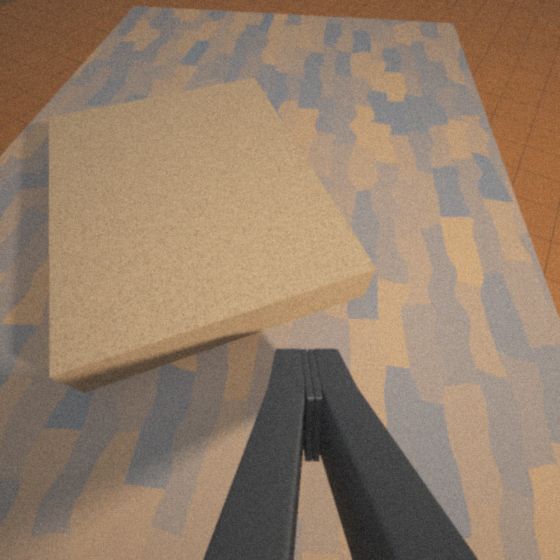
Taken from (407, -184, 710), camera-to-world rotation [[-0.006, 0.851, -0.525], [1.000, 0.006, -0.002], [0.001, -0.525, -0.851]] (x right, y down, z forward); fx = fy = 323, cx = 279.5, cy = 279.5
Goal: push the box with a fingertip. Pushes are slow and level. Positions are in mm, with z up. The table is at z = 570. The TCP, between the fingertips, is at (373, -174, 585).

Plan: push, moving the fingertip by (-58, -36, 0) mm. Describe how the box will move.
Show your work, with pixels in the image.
The push goes from (306, 375) to (226, 253).
In the image, it goes mostly up.
The center of mass is at (190, 197). Projected to the push's height, it's at (188, 192).
The push's line passes through the center of mass.
Pushing up, through the center of mass, slides it with almost no turn.
Answer: It slides along with almost no turn.

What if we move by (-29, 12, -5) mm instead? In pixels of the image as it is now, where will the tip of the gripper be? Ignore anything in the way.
(331, 312)
